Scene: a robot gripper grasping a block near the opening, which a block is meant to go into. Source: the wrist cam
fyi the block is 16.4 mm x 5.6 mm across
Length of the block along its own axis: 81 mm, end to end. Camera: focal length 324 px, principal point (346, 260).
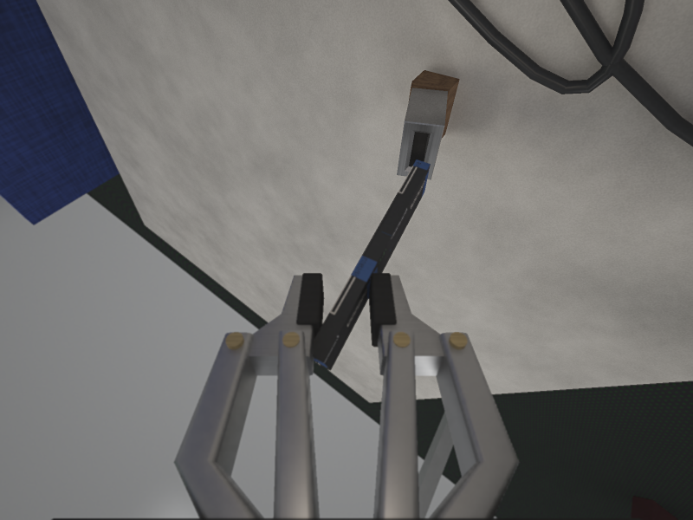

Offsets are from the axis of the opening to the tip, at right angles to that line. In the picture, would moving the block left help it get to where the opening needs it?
Yes
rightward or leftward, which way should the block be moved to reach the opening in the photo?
leftward
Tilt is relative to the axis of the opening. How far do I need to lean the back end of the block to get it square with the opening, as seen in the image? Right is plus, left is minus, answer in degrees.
16°
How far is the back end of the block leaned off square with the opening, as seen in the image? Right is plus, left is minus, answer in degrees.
-16°
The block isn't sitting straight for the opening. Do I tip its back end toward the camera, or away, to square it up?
Toward
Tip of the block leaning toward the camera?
Yes
